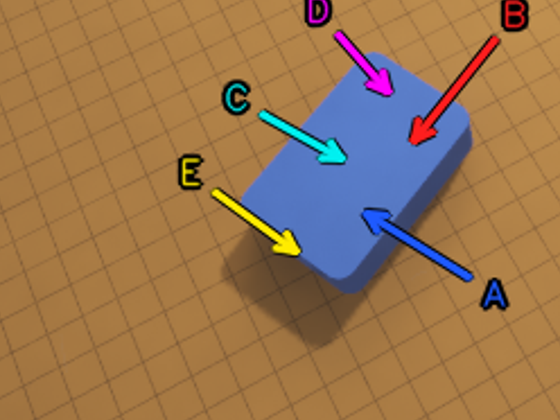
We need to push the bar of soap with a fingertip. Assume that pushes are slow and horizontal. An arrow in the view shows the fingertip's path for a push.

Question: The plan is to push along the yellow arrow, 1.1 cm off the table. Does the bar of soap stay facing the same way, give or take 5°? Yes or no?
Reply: No
